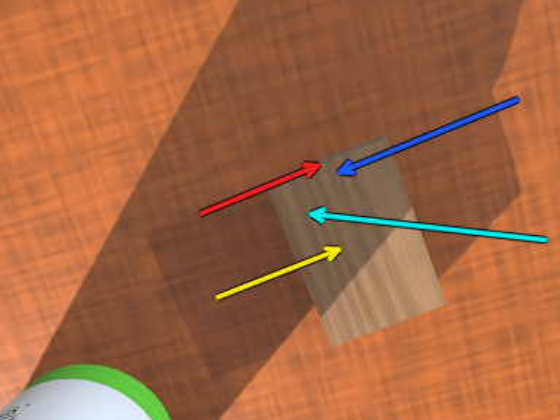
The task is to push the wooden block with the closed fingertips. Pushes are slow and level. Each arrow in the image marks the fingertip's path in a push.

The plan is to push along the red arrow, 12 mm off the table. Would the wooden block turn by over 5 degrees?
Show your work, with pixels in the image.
The push goes from (201, 213) to (317, 165).
In the image, it goes mostly right.
The center of mass is at (356, 240).
The push's line passes above the center of mass.
Pushing right, above the center of mass, turns it clockwise.
Answer: Yes.
